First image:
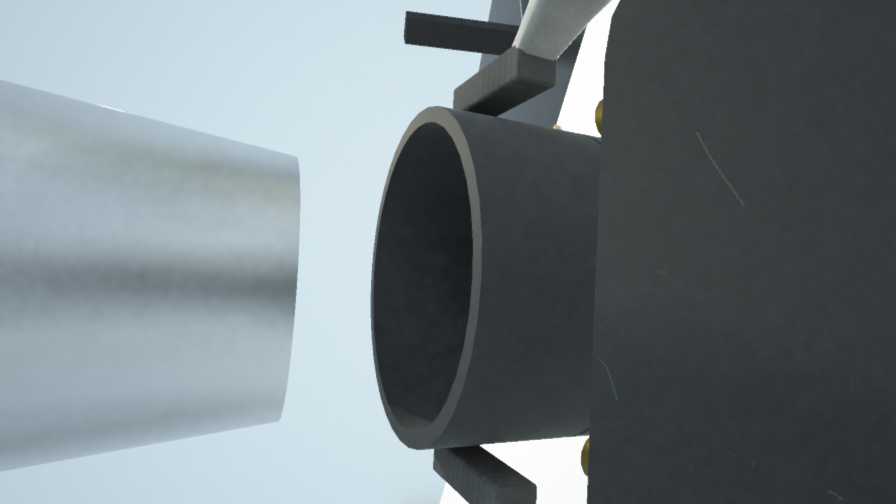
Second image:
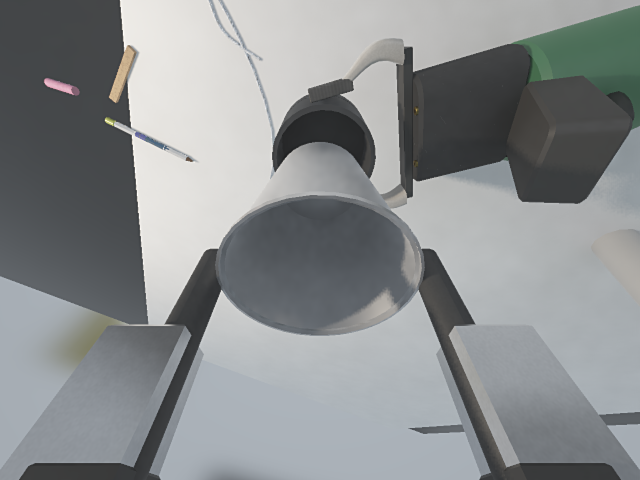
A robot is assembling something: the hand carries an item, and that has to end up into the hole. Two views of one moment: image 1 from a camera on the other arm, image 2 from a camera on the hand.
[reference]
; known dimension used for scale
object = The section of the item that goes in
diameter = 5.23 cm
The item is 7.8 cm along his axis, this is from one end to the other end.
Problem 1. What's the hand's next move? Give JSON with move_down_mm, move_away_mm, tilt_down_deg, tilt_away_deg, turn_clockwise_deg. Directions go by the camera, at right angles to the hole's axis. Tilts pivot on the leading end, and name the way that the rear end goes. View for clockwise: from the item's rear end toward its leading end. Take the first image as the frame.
{"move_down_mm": -3.7, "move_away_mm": -3.7, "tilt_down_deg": 0, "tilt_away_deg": 0, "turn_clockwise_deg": 0}
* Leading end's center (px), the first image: (284, 285)
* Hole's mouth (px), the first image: (409, 274)
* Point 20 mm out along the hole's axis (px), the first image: (314, 268)
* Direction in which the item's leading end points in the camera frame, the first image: [0.93, 0.07, 0.37]
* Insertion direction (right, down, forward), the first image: [0.93, 0.07, 0.37]
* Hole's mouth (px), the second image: (323, 162)
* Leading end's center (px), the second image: (319, 185)
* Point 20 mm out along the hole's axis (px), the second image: (324, 174)
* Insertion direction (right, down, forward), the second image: [0.00, -0.64, 0.77]
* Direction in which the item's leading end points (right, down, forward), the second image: [0.00, -0.64, 0.77]
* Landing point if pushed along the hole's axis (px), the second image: (319, 168)
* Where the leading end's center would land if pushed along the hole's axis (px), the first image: (403, 290)
